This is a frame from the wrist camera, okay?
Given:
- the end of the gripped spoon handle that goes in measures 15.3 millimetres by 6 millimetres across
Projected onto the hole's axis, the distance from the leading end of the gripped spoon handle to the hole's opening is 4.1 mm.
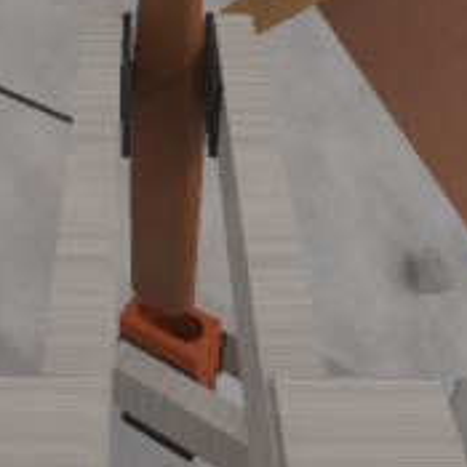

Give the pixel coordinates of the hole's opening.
(170, 318)
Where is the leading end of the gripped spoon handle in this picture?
(161, 304)
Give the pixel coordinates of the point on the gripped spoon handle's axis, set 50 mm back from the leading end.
(166, 138)
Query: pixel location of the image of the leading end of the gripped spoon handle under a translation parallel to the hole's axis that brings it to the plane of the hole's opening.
(161, 316)
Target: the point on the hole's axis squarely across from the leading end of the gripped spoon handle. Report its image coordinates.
(170, 307)
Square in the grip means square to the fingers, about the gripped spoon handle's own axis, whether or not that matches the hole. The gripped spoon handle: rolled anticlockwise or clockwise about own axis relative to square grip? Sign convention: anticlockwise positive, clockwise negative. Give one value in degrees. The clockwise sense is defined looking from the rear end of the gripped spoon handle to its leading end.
-28
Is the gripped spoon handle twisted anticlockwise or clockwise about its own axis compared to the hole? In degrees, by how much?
Anticlockwise, 3 degrees
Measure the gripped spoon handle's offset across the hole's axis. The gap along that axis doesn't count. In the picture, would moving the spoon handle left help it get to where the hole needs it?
No
